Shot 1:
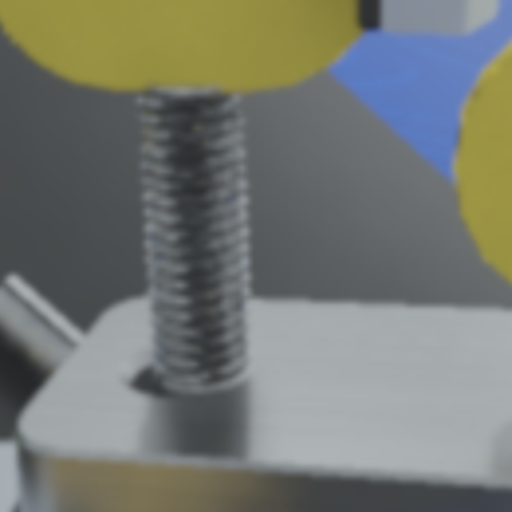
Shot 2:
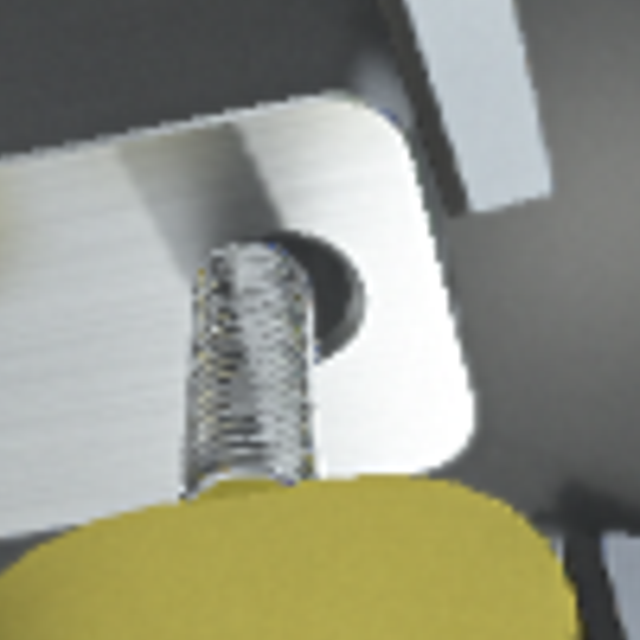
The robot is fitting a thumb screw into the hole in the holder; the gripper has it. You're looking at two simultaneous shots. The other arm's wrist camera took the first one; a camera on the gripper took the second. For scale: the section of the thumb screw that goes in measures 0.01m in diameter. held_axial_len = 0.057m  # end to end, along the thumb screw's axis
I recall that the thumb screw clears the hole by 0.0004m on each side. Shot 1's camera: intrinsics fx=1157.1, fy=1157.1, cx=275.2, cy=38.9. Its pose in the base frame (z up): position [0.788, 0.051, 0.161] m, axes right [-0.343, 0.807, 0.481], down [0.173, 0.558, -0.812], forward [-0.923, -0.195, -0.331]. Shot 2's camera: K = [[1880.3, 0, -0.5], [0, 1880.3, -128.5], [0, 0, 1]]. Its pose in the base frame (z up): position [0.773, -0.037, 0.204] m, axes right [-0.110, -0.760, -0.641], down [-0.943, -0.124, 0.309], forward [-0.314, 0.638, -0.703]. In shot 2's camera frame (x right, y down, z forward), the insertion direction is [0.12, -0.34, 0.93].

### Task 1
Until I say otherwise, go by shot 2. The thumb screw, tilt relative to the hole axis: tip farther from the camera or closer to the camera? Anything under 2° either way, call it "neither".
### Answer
neither

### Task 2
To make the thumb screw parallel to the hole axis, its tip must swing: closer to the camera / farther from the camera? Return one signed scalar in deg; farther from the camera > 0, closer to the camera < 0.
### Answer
-0.6

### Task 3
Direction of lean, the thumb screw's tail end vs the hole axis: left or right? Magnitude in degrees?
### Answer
Left, 0.2°

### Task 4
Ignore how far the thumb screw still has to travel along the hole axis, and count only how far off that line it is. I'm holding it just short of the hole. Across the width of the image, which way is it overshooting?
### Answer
To the left.

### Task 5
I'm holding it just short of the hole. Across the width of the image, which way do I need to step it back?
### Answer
To the right.
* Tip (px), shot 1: (202, 372)
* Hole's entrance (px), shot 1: (183, 368)
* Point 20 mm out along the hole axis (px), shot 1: (175, 177)
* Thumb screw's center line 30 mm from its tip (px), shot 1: (189, 78)
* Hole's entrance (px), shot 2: (285, 300)
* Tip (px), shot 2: (252, 291)
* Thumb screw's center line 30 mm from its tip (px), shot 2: (251, 531)
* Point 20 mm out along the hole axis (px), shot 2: (290, 452)
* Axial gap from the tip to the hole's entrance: 0.4 mm
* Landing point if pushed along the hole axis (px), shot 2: (252, 288)
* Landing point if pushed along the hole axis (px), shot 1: (203, 376)
